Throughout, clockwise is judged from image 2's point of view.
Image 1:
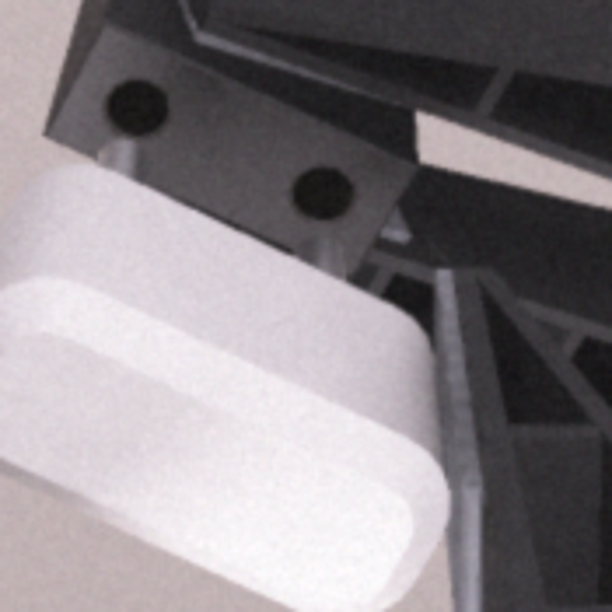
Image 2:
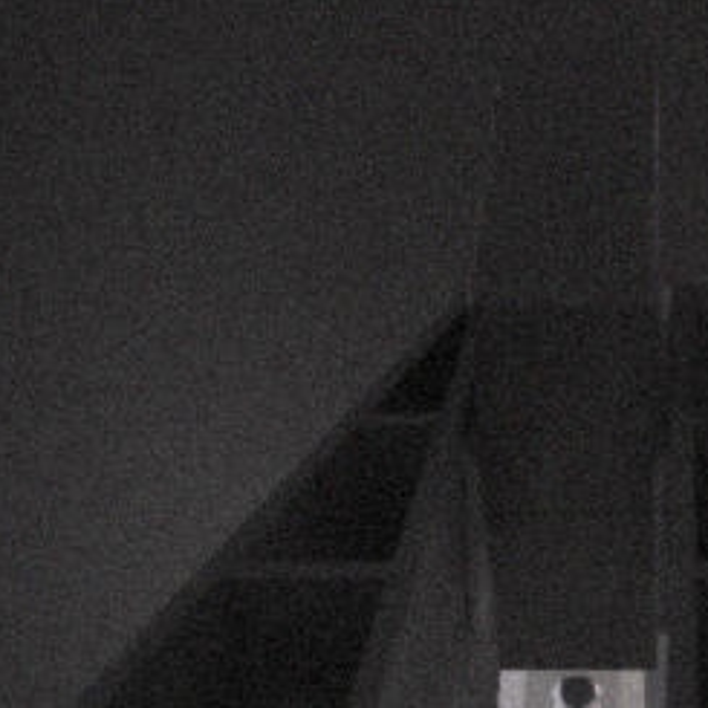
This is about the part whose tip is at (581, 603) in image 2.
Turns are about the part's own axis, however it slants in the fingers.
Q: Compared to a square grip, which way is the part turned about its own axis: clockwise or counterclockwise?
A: counterclockwise

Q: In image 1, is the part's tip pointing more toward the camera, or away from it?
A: away

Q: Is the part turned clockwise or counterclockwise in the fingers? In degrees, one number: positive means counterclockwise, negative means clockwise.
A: +28

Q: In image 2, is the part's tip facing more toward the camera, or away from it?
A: toward
